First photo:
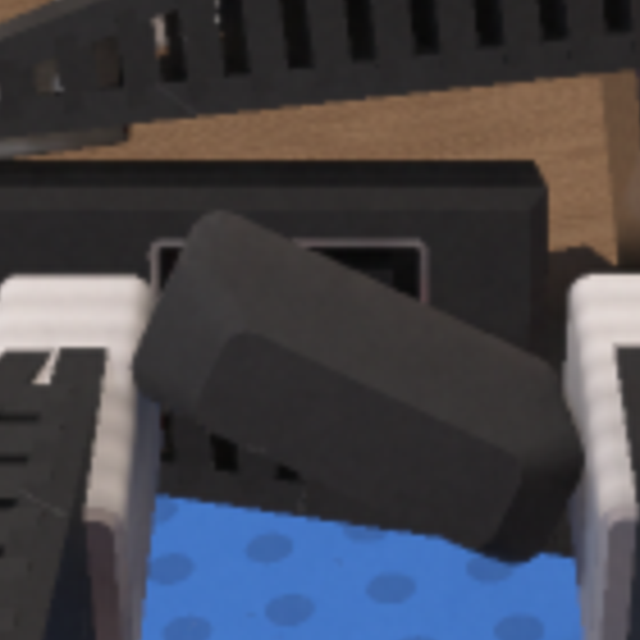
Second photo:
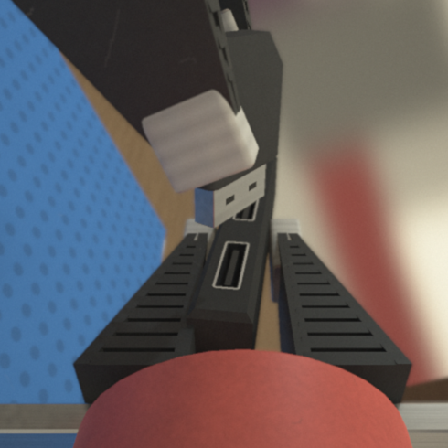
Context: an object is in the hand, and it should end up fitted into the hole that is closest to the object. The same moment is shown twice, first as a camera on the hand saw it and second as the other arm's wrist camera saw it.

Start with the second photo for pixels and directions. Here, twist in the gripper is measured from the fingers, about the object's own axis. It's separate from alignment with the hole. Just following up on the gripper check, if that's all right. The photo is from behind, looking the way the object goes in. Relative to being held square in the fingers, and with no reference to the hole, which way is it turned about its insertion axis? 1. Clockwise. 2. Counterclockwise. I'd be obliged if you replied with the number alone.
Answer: 1

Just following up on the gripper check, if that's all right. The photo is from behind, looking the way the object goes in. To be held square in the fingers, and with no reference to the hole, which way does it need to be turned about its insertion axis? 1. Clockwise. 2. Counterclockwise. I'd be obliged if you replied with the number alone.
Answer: 2

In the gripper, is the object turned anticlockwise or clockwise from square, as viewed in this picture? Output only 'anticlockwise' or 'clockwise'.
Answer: clockwise

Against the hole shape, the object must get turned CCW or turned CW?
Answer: CCW

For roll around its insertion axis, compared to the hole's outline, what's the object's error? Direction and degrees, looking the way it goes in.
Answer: Clockwise 26°

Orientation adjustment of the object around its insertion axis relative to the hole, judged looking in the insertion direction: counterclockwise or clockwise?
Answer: counterclockwise

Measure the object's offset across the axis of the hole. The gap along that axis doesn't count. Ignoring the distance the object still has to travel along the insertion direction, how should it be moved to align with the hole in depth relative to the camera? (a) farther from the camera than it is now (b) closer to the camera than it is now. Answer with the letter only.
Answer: a
